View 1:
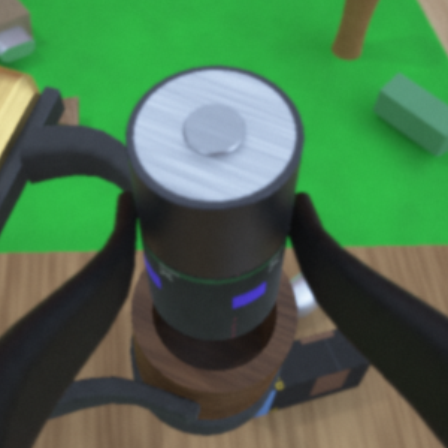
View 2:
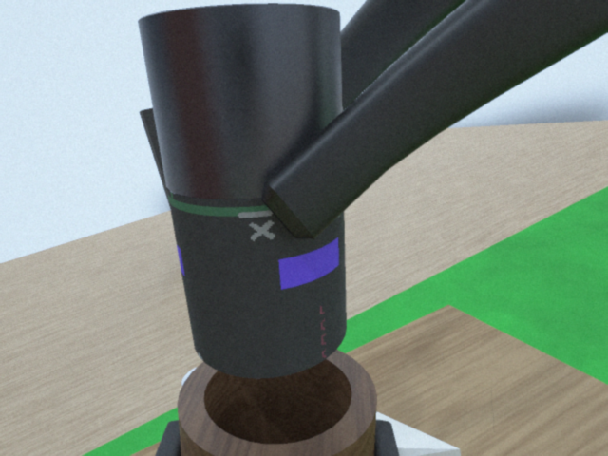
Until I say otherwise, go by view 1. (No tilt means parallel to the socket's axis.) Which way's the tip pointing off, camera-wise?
Toward the camera.
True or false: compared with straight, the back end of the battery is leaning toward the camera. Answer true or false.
false
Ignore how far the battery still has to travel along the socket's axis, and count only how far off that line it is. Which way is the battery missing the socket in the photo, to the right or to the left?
It's missing it to the left.
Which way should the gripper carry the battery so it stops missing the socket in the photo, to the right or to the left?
It should carry it to the right.
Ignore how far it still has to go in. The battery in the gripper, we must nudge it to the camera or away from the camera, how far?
To the camera, 1.7 mm.
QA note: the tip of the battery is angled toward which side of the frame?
Right
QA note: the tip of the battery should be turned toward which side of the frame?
Left
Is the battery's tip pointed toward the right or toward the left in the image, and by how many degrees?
Toward the right, 4°
